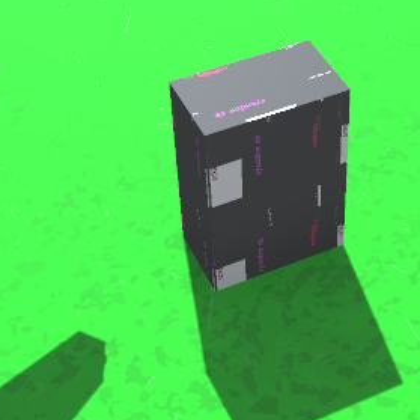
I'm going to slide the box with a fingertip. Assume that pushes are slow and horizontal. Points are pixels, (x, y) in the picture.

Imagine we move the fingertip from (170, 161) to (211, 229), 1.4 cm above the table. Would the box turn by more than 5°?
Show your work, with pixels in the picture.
In the picture, it goes mostly down.
The center of mass is at (261, 167). Projected to the push's height, it's at (262, 220).
The push's line passes left of the center of mass.
Pushing down, left of the center of mass, turns it counterclockwise.
Answer: Yes
